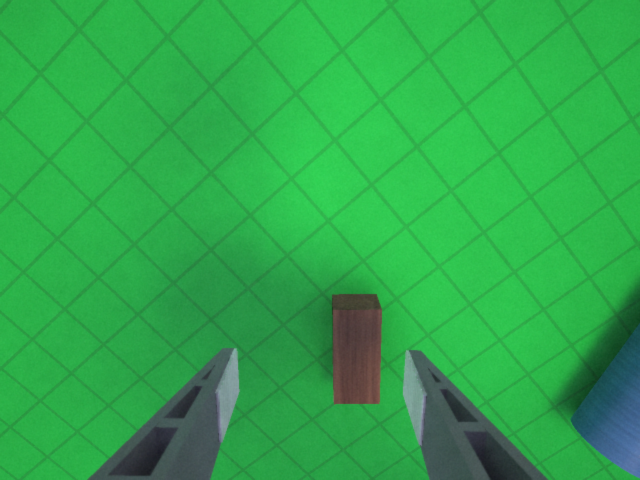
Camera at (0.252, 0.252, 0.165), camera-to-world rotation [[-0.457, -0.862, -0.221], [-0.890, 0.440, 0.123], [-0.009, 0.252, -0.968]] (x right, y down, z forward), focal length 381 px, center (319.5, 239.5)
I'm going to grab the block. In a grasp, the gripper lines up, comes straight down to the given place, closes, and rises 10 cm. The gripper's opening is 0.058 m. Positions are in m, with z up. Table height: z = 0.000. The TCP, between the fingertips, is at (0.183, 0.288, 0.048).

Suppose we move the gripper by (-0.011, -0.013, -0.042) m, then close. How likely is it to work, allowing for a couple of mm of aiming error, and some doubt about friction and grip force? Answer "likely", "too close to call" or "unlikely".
likely
